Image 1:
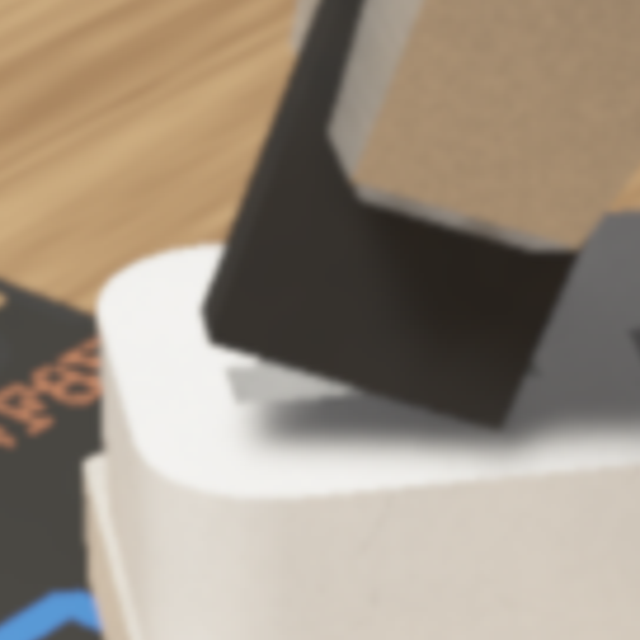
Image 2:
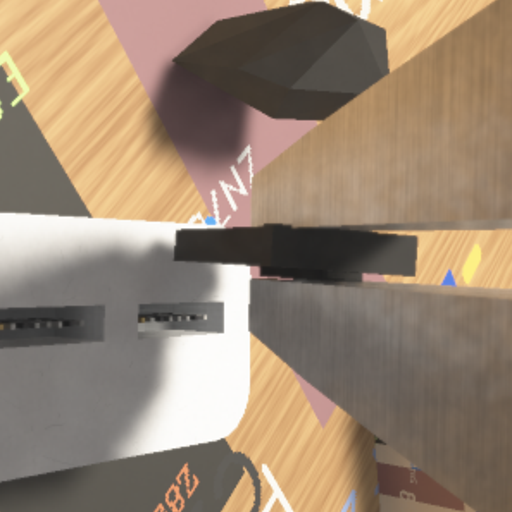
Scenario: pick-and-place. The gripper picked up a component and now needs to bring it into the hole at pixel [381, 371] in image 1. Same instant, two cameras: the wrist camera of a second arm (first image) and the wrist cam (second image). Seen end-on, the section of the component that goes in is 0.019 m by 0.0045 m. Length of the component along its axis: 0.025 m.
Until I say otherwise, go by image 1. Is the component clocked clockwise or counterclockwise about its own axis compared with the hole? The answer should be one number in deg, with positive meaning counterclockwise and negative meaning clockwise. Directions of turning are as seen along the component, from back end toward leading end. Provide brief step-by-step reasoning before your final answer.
Across its leading end, its midline runs from [200, 330] to [494, 417]
Matched to the hole, that would run from [201, 333] to [492, 414]
So it's rolled about 3° clockwise
Final answer: -3

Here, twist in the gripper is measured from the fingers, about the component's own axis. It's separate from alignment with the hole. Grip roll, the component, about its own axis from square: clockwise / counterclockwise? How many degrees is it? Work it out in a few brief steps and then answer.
Across its leading end, its midline runs from [200, 330] to [494, 417]
Square in the fingers, that would run from [201, 333] to [492, 414]
So it's rolled about 3° clockwise
Final answer: 3 deg clockwise

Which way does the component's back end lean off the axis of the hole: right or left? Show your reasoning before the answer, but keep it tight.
Leading end at [349, 374]
10 mm back along its center line: [411, 224]
If it were straight, that would be at [349, 219]
The difference has a component of 62.3 px right
At about 17.22 px/mm, that's 62.3 / 17.22 = 3.6 mm
Its back end leans asin(3.6 / 10) = 21° that way, so its leading end points left
Final answer: right

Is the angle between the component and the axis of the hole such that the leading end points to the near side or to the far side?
near side

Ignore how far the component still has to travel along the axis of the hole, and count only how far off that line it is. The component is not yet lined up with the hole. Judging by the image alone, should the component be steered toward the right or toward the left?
Toward the right

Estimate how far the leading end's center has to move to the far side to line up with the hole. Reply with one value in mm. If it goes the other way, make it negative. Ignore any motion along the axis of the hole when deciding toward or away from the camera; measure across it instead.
10.9

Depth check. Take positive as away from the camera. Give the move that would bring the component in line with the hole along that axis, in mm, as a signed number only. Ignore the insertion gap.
+10.9
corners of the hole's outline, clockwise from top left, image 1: [222, 366], [524, 338], [541, 375], [234, 404]
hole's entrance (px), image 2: [183, 319]
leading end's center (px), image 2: [232, 249]
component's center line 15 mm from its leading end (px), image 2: [294, 250]
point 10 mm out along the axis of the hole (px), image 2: [239, 323]
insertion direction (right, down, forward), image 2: [-0.64, 0.00, 0.77]
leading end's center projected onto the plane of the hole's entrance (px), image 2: [201, 249]
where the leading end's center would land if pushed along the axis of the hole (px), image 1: [348, 458]

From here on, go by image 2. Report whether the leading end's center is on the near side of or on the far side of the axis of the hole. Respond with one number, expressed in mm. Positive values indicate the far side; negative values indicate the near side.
3.7

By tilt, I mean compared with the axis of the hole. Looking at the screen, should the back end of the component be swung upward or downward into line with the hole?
upward
